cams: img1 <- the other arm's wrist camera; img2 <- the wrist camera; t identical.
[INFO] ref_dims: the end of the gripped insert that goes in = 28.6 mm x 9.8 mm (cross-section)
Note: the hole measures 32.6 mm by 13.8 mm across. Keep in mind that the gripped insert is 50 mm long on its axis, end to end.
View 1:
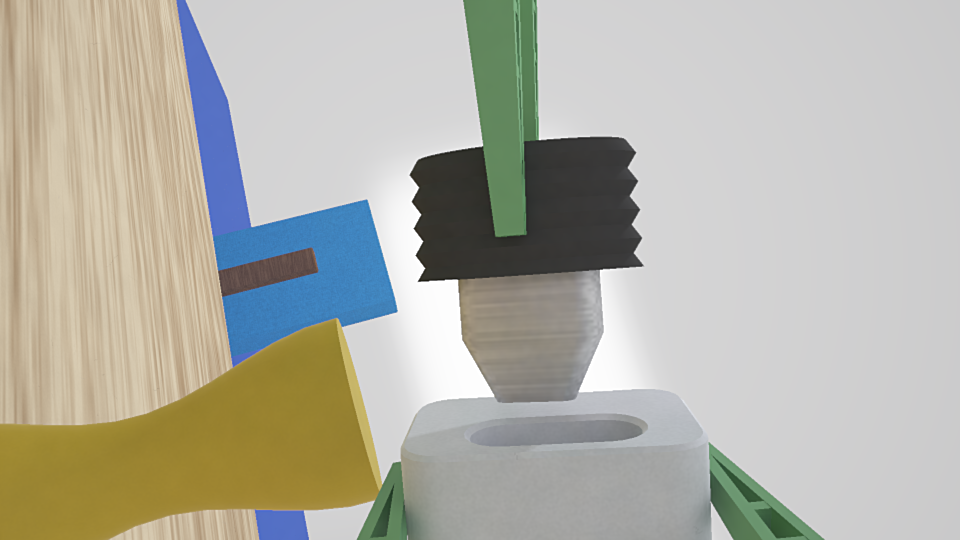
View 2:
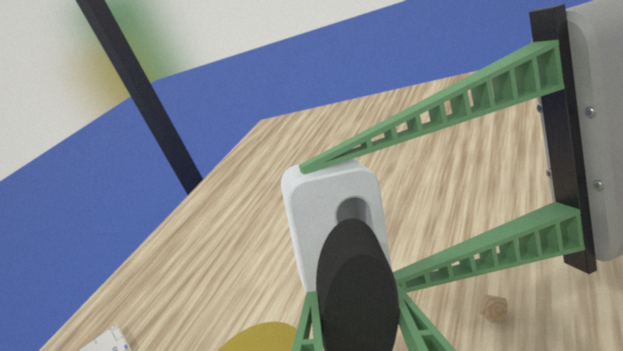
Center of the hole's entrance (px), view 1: [555, 429]
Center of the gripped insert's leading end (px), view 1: [536, 399]
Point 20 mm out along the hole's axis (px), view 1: [548, 325]
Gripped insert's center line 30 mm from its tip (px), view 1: [525, 249]
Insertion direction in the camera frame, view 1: [0.07, 0.99, 0.12]
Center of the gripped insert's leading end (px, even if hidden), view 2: [342, 252]
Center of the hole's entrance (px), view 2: [358, 237]
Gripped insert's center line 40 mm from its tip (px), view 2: [356, 305]
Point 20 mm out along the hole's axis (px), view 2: [372, 256]
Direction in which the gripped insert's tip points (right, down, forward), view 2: [-0.04, -0.25, 0.97]
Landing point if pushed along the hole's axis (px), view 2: [340, 249]
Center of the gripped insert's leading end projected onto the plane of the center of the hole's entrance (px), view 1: [537, 417]
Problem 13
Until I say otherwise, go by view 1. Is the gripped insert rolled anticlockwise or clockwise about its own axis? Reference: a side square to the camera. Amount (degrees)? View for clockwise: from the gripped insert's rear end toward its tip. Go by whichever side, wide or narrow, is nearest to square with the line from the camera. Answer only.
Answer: Clockwise, 10 deg
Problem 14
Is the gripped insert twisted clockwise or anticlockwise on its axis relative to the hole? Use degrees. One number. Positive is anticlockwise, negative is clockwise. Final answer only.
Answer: -10
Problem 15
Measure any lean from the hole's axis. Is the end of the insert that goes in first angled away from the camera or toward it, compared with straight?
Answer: toward
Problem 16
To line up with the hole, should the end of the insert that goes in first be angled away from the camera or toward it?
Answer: away
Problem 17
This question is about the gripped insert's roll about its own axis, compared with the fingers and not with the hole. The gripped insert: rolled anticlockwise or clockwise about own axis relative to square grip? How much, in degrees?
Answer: Clockwise, 4 deg
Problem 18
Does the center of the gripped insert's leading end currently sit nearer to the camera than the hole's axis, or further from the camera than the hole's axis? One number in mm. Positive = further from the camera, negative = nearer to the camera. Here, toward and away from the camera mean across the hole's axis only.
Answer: 7.5
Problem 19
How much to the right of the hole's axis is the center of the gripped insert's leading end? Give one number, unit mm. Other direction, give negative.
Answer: -3.3
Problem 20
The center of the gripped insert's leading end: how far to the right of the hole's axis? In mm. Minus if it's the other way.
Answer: -3.3
